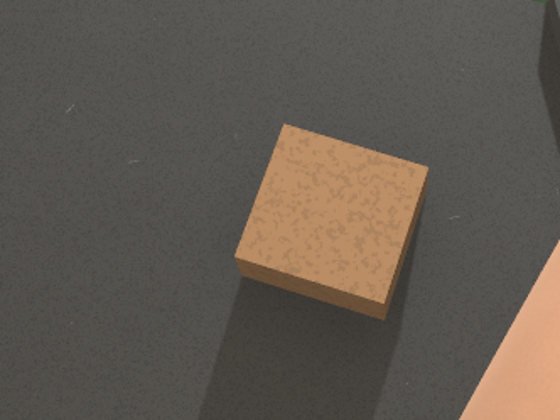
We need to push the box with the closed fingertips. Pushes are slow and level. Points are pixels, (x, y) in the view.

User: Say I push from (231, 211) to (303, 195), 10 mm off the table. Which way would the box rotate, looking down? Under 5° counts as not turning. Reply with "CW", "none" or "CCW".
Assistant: CW
